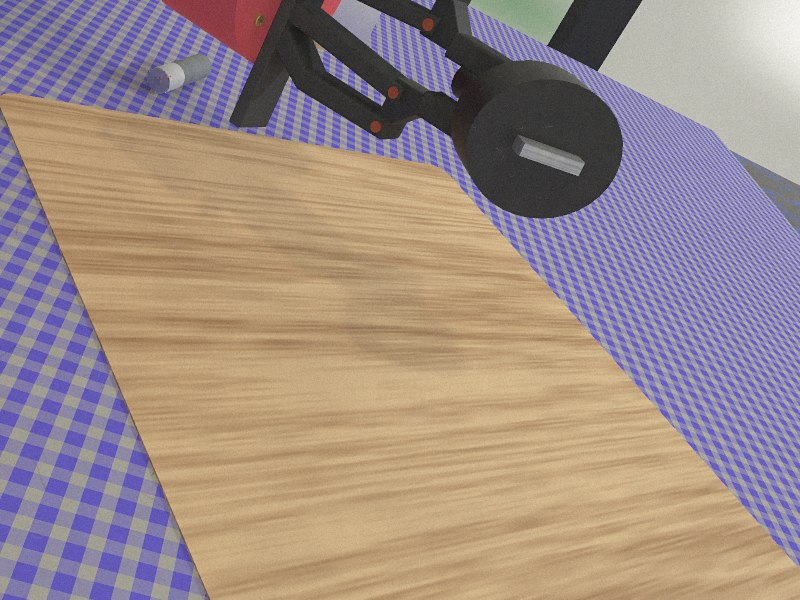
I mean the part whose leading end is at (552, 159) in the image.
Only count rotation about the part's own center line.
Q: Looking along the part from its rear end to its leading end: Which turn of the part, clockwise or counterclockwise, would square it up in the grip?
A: Counterclockwise
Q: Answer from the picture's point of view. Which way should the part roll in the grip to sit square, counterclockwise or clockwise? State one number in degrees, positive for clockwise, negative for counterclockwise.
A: 6
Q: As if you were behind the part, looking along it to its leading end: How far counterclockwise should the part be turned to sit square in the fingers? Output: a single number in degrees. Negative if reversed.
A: 6
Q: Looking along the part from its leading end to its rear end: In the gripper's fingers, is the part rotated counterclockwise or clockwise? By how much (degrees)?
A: Counterclockwise, 6°
